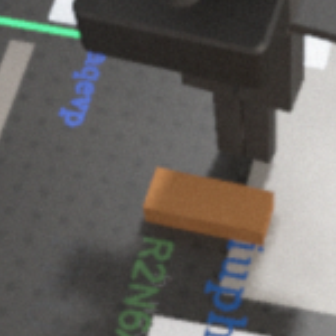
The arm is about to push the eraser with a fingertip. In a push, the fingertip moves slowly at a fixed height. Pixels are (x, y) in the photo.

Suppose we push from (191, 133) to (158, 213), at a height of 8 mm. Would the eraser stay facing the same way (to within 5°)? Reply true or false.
false
